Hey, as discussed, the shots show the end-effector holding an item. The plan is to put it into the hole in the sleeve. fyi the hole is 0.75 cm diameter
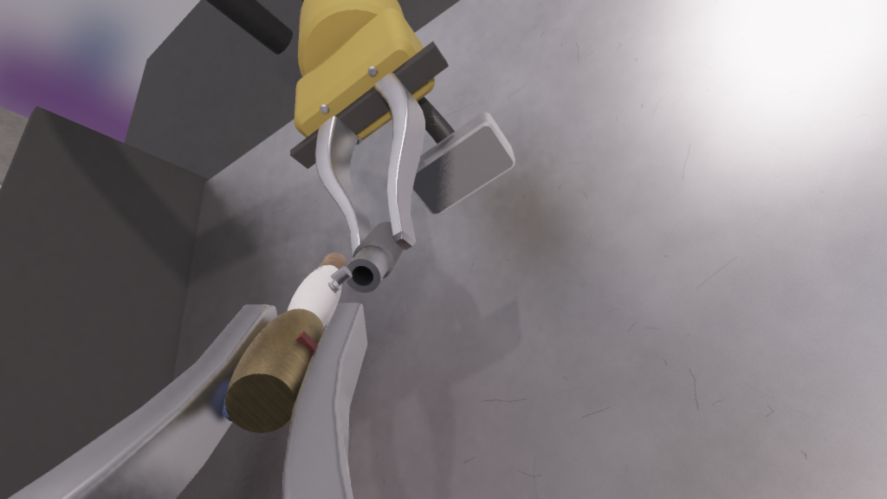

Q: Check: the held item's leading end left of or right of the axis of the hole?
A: left
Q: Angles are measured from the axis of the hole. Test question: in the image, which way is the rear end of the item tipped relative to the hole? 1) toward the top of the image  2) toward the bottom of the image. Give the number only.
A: 1
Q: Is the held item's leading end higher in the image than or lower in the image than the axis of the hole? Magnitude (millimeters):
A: higher, 9.5 mm
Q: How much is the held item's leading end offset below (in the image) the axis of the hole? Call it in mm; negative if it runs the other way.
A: -9.5
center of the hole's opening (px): (362, 276)
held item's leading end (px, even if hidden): (335, 262)
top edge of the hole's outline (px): (361, 265)
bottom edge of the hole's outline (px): (363, 286)
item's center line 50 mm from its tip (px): (297, 333)
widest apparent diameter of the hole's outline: 22 px
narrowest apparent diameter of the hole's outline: 20 px
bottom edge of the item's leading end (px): (336, 271)
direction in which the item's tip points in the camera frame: [-0.11, -0.23, 0.97]
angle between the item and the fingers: 12°
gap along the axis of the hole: 12.2 mm
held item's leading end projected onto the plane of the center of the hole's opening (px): (348, 249)
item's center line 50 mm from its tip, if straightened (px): (244, 362)
